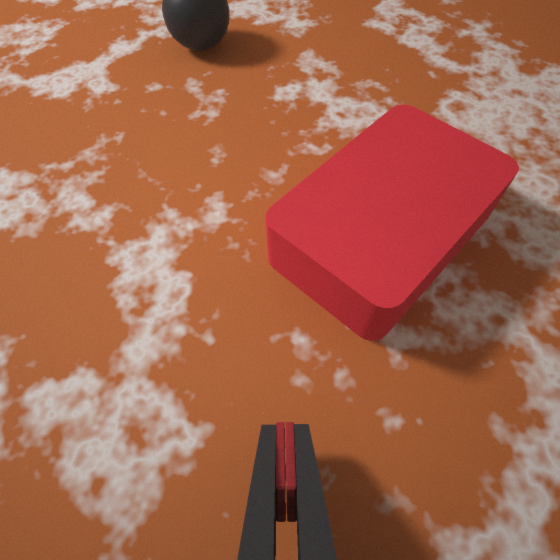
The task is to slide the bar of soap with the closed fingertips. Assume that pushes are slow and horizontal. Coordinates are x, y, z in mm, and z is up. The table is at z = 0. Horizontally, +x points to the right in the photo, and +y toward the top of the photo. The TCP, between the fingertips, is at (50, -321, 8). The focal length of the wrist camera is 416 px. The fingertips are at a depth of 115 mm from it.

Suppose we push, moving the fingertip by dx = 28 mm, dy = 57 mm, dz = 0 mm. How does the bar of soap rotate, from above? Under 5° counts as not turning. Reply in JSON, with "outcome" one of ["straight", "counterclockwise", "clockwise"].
{"outcome": "straight"}
